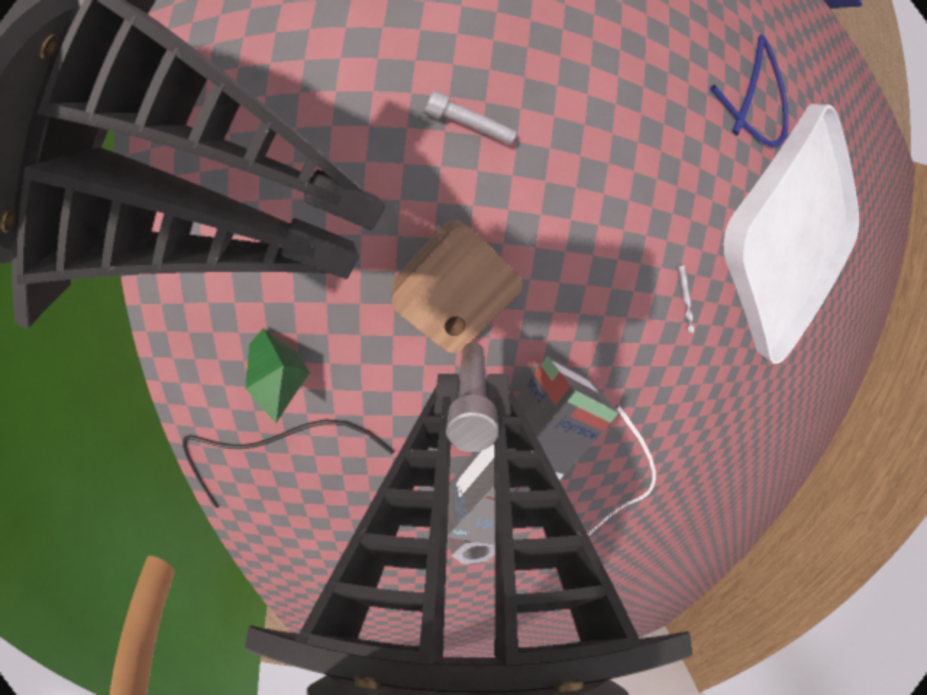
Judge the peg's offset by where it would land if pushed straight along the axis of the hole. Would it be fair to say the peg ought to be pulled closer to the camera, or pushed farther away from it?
pushed
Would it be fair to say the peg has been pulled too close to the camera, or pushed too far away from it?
pulled
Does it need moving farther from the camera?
Yes.
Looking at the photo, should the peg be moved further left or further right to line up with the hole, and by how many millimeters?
Further left, 3.0 mm
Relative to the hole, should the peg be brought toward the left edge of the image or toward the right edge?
It should be brought toward the left edge.
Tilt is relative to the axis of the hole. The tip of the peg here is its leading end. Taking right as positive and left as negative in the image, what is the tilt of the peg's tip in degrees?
11°
